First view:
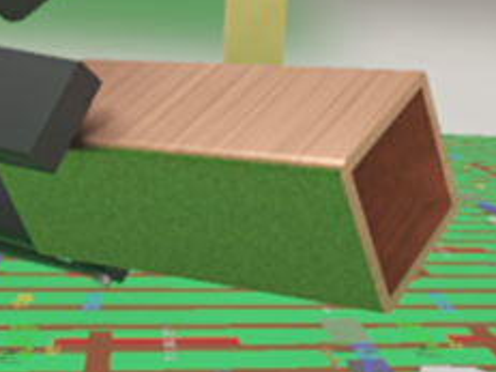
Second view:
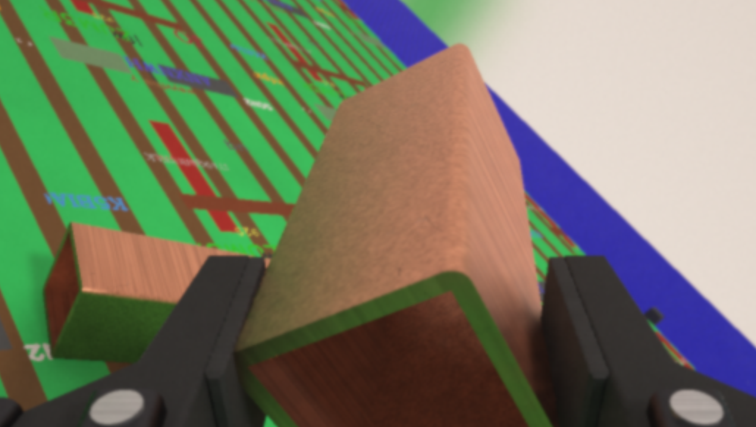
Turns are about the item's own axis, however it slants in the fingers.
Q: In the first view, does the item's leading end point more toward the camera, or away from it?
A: toward
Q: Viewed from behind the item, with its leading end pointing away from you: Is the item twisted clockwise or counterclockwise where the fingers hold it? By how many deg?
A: 27° counterclockwise
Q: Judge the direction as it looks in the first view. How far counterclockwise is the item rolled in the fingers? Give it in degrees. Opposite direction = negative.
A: -27
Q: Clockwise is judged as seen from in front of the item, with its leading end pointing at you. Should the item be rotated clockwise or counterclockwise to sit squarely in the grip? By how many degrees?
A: 27° counterclockwise
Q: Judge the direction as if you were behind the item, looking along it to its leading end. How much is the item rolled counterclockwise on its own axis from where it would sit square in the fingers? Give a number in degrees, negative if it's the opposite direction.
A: 27
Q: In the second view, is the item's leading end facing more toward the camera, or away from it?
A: away
